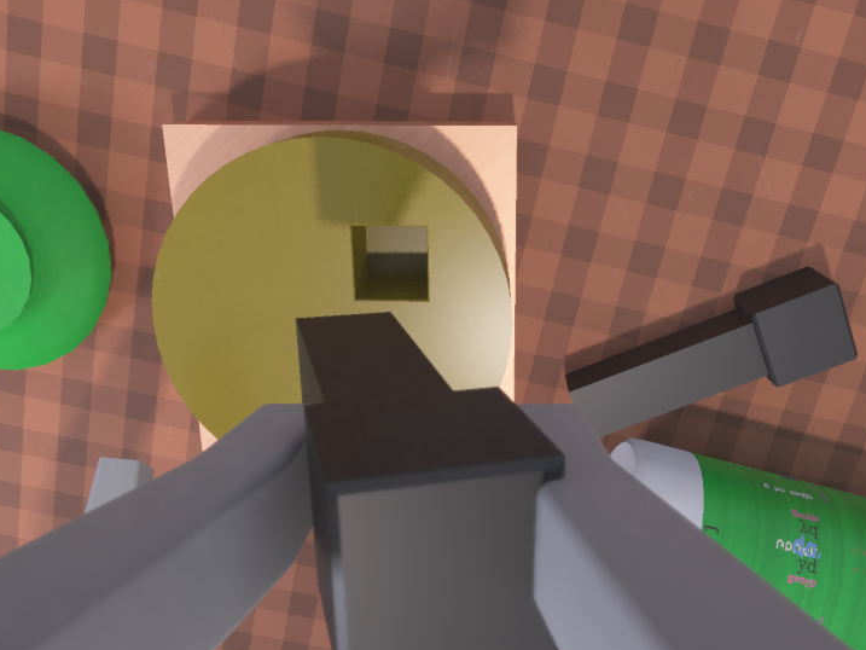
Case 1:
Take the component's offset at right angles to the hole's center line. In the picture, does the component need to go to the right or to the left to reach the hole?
It needs to go to the right.
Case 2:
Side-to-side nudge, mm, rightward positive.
1.1 mm
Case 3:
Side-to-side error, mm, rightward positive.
-1.1 mm
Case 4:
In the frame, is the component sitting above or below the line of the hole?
Below
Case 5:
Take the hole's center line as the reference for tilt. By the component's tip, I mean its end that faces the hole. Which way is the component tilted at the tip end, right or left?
Left
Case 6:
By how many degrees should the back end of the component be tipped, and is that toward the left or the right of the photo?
16.4°, toward the left.
